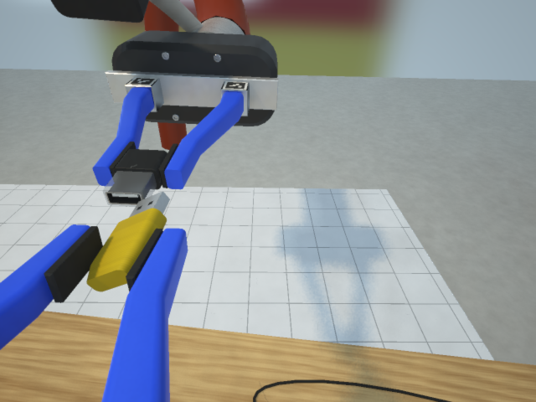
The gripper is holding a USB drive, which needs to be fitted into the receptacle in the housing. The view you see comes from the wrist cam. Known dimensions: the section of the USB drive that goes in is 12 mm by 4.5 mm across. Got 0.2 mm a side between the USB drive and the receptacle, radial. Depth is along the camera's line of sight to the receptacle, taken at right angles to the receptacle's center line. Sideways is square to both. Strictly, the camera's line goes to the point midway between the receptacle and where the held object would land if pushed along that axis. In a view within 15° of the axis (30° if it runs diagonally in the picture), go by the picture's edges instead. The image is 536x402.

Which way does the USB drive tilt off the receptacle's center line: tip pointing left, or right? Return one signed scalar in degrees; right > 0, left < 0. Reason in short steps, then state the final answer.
Tip at (154,200)
30 mm back along its center line: (120,261)
If it were straight, that would be at (122,262)
The difference has a component of 2.5 px left
At about 3.54 px/mm, that's 2.5 / 3.54 = 0.7 mm
Its back end leans asin(0.7 / 30) = 1° that way, so its tip points right
=> 1
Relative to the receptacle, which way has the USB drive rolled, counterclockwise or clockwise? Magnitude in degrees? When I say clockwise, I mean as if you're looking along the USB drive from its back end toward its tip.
counterclockwise, 29°
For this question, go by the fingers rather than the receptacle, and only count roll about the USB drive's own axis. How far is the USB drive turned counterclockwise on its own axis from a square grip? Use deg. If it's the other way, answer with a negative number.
29
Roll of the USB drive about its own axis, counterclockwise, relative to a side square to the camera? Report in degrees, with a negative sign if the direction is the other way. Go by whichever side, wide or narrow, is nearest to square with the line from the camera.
-29
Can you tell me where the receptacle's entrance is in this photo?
(124,198)
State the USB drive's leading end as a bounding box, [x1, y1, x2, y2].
[138, 190, 170, 209]
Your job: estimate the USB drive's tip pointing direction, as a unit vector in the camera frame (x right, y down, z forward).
[0.04, -0.61, 0.79]
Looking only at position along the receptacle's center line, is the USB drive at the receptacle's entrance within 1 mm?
yes
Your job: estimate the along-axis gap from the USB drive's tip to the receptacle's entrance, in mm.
0.2 mm
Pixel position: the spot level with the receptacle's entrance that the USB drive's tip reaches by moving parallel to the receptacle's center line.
(154,199)
